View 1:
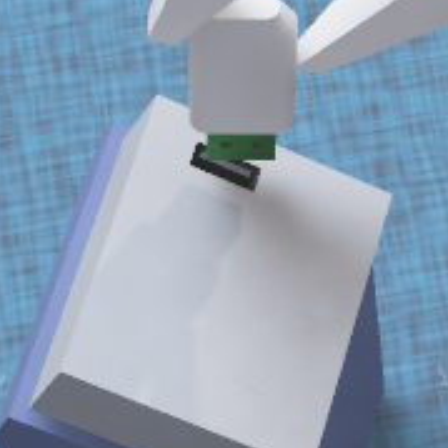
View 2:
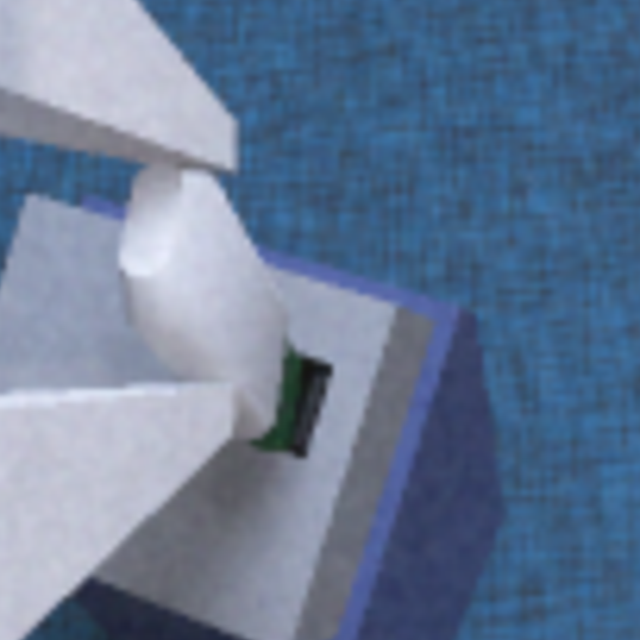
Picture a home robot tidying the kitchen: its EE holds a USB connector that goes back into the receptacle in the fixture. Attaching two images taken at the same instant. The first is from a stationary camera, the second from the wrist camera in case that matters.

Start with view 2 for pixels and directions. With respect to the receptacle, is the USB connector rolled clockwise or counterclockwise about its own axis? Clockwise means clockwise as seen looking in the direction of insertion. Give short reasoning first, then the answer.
Across its tip, its midline runs from (260, 403) to (295, 405)
Matched to the receptacle, that would run from (261, 399) to (294, 410)
So it's rolled about 16° counterclockwise
Final answer: counterclockwise
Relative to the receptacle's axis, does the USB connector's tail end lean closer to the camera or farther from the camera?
closer
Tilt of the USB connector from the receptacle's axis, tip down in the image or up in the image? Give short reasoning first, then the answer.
Tip at (278, 404)
30 mm back along its center line: (207, 302)
If it were straight, that would be at (175, 392)
The difference has a component of 94.2 px up in the image
At about 9.78 px/mm, that's 94.2 / 9.78 = 9.6 mm
Its tail end leans asin(9.6 / 30) = 19° that way, so its tip points down in the image
Final answer: down
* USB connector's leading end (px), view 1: (240, 149)
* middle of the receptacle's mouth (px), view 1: (225, 166)
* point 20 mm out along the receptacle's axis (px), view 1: (263, 122)
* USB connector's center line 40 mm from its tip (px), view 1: (242, 32)
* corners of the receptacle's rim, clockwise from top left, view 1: (197, 140), (261, 168), (254, 192), (189, 165)
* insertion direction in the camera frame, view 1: [-0.42, 0.40, 0.82]
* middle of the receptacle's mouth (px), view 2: (301, 406)
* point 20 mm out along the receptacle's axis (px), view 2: (243, 400)
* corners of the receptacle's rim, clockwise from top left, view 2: (298, 353), (334, 365), (304, 460), (268, 447)
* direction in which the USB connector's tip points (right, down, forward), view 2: [0.18, 0.40, 0.90]
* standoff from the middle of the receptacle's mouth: 8.2 mm
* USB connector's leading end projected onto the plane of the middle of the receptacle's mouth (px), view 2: (300, 407)
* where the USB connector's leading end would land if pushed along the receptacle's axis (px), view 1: (226, 167)
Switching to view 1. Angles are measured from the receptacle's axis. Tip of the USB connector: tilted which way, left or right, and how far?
19° to the right
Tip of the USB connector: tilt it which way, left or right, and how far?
19° to the left
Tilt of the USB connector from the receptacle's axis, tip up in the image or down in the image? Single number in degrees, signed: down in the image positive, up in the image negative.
4
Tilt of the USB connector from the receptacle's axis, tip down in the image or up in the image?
down
